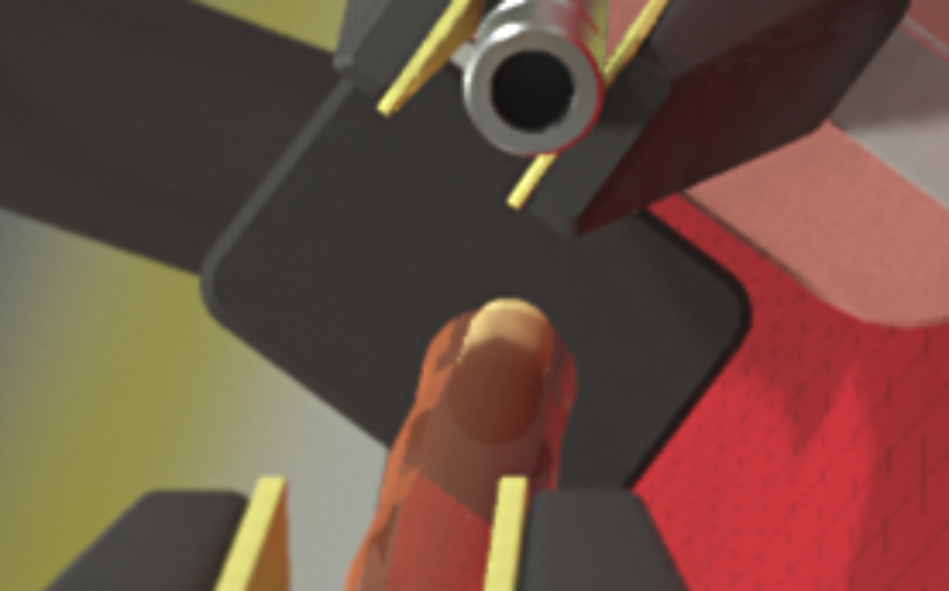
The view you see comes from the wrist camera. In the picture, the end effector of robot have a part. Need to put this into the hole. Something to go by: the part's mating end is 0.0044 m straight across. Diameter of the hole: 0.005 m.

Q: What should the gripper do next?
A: Tilt the part's back end 3 degrees right, pivoting on its tip. Move the part 0.09 cm left and 0.50 cm to the near side. Then push it straight in.
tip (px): (510, 338)
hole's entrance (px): (533, 91)
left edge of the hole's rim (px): (493, 85)
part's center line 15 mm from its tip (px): (478, 458)
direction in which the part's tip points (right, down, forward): [0.02, -0.29, 0.96]
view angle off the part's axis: 22 degrees
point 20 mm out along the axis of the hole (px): (516, 189)
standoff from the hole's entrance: 2.94 cm
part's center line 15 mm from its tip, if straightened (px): (492, 458)
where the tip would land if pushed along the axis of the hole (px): (536, 168)
